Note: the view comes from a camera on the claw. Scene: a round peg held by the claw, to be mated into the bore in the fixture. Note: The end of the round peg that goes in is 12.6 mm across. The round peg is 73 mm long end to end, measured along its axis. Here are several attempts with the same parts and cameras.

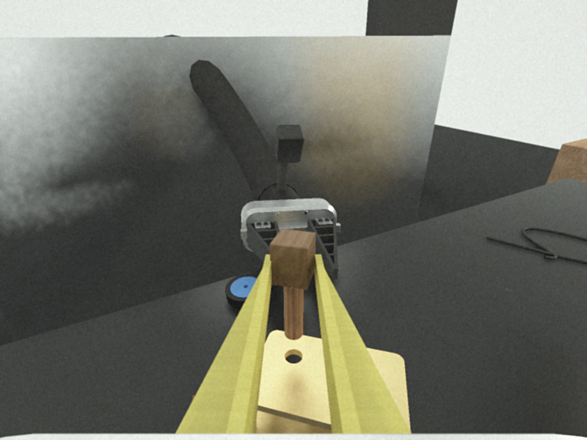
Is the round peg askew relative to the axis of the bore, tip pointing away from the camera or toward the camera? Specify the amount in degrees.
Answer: 0.0°

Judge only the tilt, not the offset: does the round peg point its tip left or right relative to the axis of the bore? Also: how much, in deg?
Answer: 0.0°

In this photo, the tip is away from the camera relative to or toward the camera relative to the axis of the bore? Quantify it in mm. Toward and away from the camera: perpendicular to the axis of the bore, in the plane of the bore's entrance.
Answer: 0.0 mm

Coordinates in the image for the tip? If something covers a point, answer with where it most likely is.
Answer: [293, 334]

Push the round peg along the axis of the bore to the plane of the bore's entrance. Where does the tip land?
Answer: [293, 356]

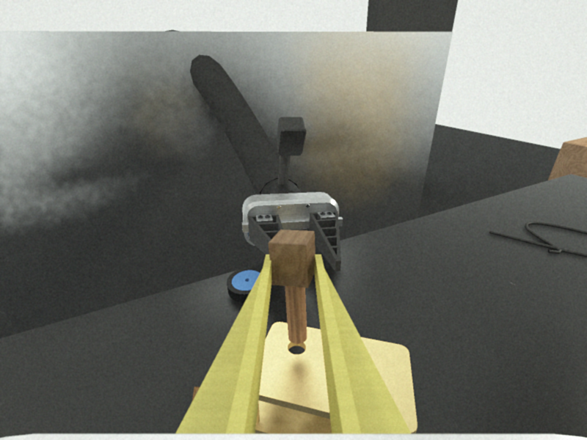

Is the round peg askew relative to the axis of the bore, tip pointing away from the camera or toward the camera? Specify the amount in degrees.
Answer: toward, 4.6°

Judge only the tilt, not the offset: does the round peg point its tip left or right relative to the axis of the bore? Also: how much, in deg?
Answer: right, 2.9°

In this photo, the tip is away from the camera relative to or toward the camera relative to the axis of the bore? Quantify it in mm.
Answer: toward, 4.4 mm

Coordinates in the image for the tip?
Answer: [297, 338]

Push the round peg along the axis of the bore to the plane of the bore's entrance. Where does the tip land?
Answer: [297, 352]

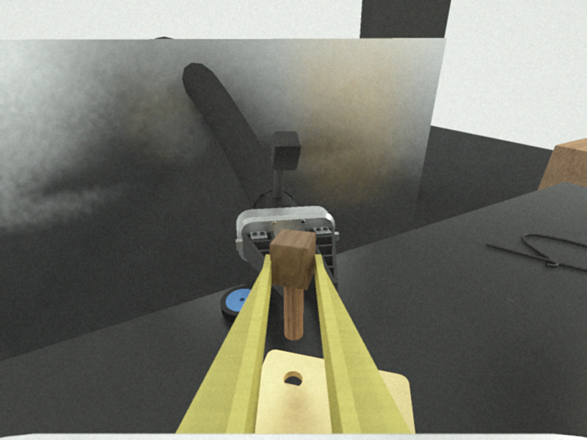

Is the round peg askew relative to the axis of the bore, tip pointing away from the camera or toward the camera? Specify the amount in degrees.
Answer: 0.0°

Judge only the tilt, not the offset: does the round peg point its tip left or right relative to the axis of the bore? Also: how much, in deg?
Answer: 0.0°

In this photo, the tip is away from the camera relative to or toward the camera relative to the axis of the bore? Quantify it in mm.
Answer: away, 13.6 mm

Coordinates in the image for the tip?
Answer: [293, 334]

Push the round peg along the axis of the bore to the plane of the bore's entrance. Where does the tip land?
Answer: [293, 362]
